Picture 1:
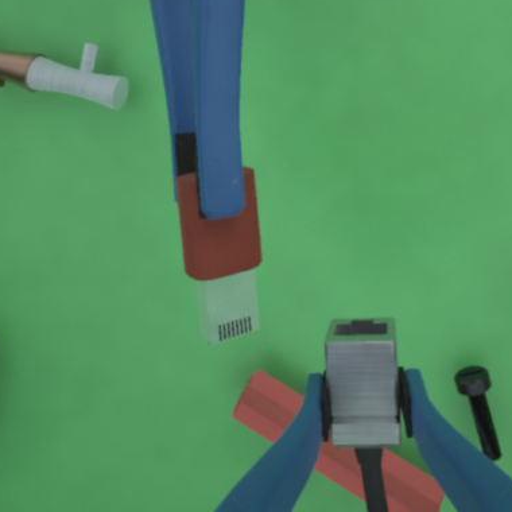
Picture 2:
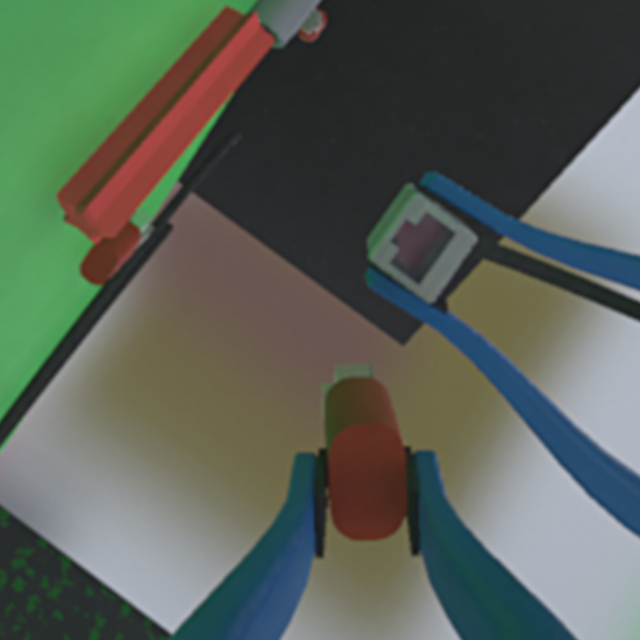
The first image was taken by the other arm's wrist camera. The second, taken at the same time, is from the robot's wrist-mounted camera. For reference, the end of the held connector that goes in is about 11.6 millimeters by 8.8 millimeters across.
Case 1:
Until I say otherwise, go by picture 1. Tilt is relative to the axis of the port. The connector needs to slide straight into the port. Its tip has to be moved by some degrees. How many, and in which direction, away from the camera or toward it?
5 degrees, toward the camera.
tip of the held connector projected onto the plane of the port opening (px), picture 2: x=352, y=392
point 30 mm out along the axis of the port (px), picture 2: x=436, y=276
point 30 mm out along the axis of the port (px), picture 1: x=352, y=197
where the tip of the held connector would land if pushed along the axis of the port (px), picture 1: x=230, y=340

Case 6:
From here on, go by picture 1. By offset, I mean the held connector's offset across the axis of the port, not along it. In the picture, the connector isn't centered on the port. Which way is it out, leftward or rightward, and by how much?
Leftward, 29 mm

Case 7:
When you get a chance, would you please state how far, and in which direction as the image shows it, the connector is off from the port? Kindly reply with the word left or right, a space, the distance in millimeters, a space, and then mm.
left 29 mm
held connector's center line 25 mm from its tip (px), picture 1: x=220, y=224
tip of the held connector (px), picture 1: x=230, y=332
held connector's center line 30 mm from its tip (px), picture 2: x=364, y=464
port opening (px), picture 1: x=361, y=329
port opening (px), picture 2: x=422, y=248
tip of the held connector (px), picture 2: x=352, y=395

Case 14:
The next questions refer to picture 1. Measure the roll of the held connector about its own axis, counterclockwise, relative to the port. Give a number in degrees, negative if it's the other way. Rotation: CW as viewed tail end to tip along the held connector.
37

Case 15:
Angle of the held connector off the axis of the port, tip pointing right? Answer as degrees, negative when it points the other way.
1
